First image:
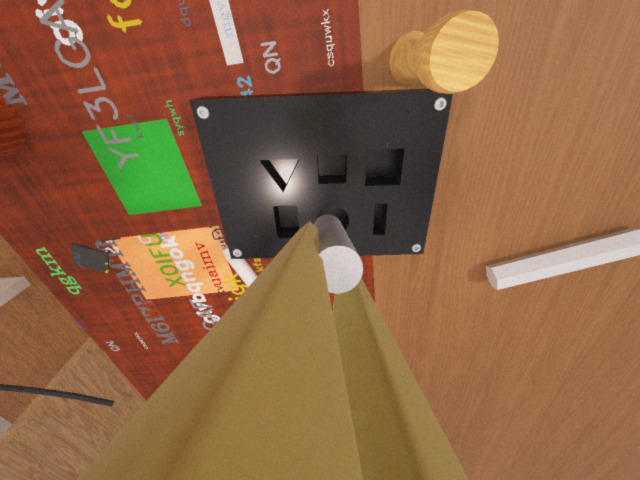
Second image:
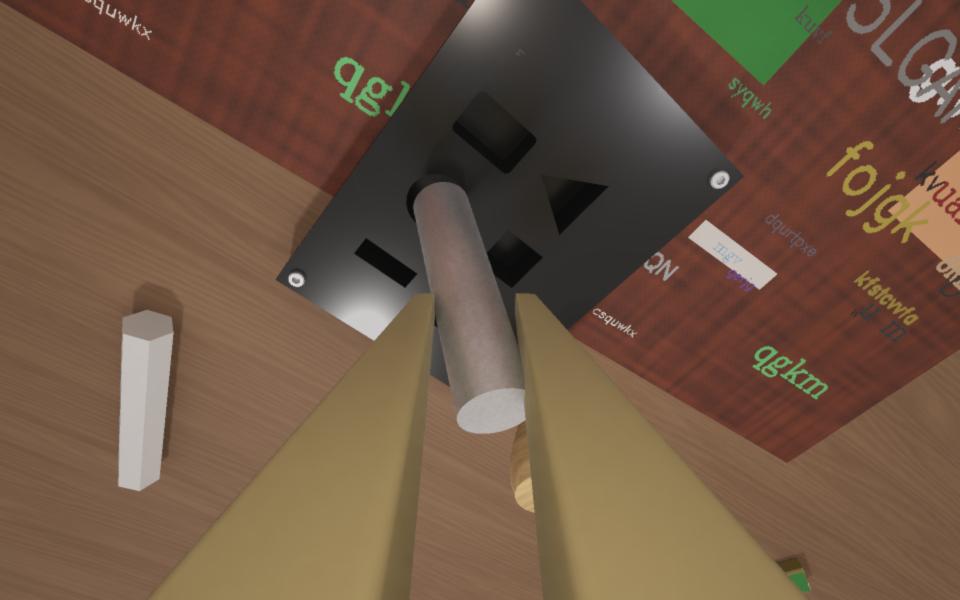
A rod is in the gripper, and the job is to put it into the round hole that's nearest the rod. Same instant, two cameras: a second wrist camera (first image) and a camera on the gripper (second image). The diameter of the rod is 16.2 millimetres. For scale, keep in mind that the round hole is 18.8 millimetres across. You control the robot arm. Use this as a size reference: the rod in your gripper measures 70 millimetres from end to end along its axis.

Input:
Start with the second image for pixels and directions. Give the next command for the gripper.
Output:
Swing the rod's tail end 14° to the left and 12° toward the viewer, pivoting on its leading end. Move the rod 1.5 mm to the left and 3.0 mm away from the viewer. Then guide it straight in.
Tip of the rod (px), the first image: [327, 228]
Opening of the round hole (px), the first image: [333, 221]
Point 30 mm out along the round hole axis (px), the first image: [334, 248]
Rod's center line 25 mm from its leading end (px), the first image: [330, 238]
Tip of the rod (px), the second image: [441, 205]
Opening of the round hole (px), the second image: [436, 203]
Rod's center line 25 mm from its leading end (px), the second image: [456, 262]
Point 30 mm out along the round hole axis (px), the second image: [429, 246]
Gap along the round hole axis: 8.7 mm
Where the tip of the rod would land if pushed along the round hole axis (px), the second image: [442, 195]
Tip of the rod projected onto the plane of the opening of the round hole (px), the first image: [327, 221]
